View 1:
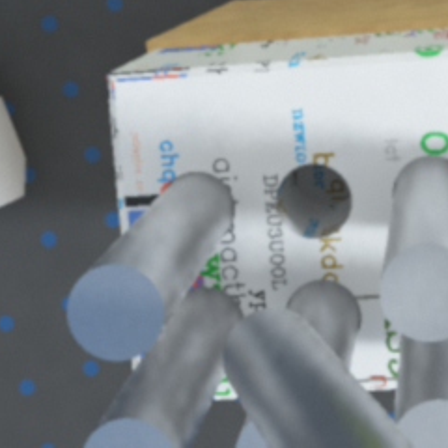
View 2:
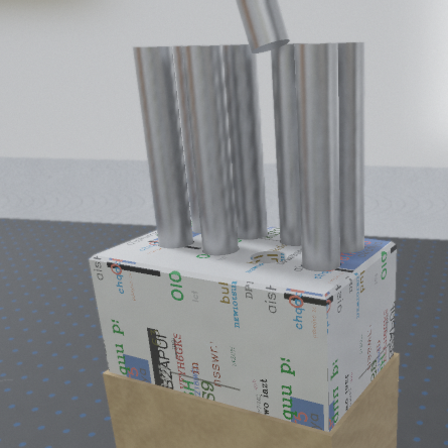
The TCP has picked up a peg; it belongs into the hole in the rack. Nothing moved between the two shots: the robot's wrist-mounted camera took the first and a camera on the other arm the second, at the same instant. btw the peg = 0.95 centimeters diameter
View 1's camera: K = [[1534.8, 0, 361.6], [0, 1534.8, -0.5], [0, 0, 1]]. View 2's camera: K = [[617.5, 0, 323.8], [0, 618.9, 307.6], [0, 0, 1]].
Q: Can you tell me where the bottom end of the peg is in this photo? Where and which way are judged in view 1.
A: (271, 356)
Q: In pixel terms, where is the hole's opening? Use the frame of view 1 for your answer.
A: (313, 201)
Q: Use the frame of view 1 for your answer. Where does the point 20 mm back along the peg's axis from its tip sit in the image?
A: (319, 422)
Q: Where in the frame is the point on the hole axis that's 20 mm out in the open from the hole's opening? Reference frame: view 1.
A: (300, 234)
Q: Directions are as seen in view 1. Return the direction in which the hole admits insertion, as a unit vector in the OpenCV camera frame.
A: [0.05, -0.06, 1.00]
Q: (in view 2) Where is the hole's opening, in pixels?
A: (269, 256)
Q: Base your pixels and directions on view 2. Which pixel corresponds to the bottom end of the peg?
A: (270, 46)
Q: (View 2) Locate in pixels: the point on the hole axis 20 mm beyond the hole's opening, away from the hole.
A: (264, 180)
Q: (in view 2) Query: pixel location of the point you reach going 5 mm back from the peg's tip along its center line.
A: (264, 24)
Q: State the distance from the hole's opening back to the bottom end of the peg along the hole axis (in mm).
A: 50.3 mm
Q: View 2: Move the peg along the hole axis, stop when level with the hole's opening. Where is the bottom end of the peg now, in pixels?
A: (281, 251)
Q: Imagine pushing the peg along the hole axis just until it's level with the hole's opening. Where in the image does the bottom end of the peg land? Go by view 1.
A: (313, 242)
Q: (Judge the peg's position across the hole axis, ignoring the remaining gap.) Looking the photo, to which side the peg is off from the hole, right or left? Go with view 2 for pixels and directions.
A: Right
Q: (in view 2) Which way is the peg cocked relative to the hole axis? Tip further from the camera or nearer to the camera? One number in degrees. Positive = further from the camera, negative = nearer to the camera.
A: -10.6
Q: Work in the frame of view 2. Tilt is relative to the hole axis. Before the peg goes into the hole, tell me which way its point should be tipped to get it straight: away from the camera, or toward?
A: Away
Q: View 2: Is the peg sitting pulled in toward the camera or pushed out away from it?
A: Pushed out away from the camera, 4.3 mm.
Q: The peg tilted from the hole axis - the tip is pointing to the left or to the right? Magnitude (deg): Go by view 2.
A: right, 14.5°
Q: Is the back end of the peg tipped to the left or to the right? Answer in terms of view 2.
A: left
